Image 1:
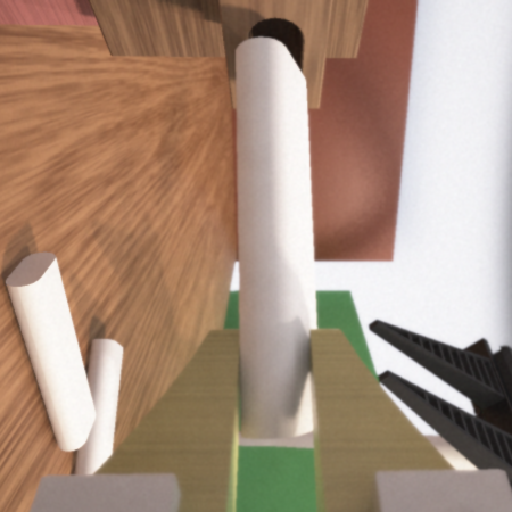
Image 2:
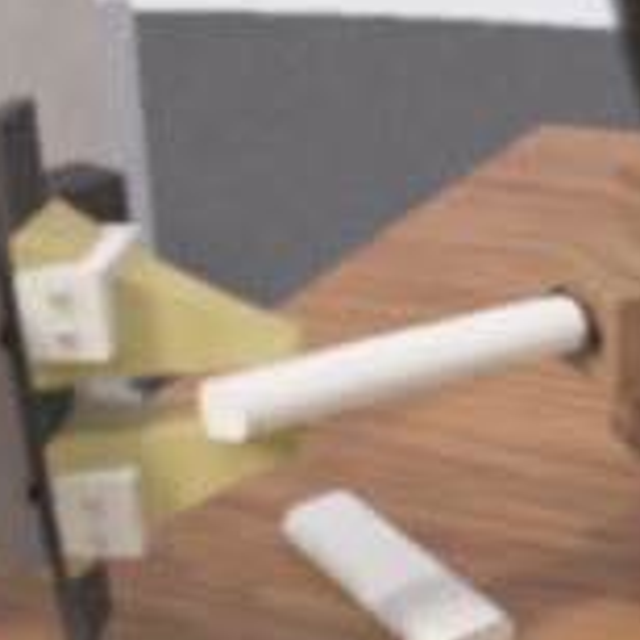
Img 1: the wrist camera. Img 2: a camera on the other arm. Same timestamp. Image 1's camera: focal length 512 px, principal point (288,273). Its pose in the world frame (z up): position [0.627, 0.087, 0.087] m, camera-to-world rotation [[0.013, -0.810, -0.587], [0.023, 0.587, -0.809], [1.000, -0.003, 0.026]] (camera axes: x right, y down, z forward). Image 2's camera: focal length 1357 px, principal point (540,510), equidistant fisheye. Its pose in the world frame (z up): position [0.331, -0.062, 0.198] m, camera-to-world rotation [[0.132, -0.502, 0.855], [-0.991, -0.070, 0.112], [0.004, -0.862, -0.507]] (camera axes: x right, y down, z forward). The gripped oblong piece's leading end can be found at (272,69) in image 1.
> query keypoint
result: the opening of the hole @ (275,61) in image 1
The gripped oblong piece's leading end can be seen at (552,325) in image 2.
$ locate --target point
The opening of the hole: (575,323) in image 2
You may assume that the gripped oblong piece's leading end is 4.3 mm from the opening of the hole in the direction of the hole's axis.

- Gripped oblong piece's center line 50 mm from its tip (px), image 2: (344,377)

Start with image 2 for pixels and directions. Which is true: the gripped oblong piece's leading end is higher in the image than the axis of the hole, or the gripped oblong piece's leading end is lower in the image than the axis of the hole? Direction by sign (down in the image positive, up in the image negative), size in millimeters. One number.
-0.4
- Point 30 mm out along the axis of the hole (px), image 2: (446,348)
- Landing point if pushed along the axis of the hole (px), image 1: (272,53)

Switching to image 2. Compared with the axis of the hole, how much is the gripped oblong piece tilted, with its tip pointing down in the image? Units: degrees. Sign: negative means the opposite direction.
-2

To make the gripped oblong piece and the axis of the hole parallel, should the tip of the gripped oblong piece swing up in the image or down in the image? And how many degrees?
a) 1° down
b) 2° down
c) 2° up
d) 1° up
b

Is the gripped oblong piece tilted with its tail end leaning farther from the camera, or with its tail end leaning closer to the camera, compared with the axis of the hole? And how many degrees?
Closer, 8°

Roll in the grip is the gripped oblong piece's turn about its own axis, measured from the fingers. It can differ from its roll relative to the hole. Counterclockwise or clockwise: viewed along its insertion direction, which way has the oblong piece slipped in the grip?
It has slipped counterclockwise in the grip.

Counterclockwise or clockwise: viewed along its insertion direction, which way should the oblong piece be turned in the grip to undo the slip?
It should be turned clockwise in the grip.

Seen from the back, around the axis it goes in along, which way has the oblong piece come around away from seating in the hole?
Counterclockwise

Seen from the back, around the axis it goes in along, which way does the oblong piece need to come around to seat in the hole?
Clockwise

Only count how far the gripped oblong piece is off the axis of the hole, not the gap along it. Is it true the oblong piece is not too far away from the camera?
No

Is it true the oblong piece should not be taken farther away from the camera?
Yes
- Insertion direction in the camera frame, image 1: [-0.01, -0.94, 0.33]
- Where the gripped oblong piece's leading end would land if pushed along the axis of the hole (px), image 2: (570,322)
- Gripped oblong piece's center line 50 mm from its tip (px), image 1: (279,295)
